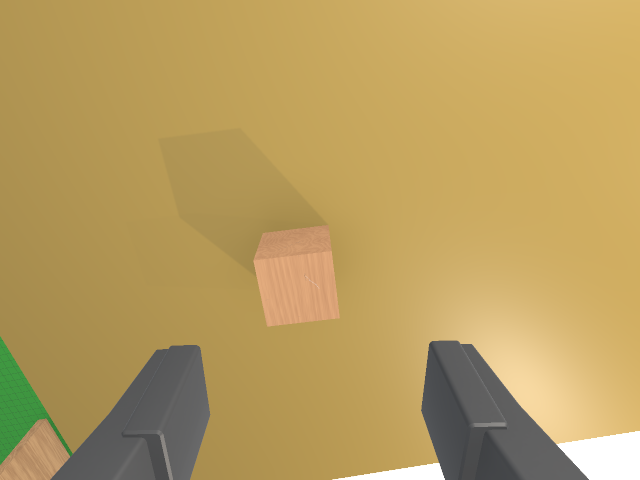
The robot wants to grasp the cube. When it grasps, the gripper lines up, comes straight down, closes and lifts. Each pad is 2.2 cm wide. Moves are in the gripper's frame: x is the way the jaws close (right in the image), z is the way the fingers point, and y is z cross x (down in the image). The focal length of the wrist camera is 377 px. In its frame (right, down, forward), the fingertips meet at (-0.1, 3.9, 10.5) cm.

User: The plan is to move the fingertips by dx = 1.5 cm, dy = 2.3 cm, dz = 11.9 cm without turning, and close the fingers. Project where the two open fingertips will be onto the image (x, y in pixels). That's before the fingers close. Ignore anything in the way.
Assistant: (288, 268) and (390, 267)

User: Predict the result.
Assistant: A finger hits the cube on the way in.

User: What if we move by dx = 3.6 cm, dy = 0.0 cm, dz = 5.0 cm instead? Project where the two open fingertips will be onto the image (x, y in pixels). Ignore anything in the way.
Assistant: (327, 291) and (478, 289)

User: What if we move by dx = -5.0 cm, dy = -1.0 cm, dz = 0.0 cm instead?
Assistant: (12, 354) and (243, 350)

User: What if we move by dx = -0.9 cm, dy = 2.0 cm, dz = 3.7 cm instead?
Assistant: (212, 354) and (369, 351)

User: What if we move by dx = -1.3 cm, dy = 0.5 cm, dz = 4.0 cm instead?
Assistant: (200, 318) and (360, 315)

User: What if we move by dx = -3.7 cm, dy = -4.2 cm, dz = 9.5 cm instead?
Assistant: (168, 168) and (298, 166)

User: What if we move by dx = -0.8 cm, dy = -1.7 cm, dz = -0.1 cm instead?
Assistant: (166, 334) and (401, 329)

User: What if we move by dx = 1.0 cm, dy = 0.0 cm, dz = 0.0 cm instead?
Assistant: (243, 381) and (461, 376)
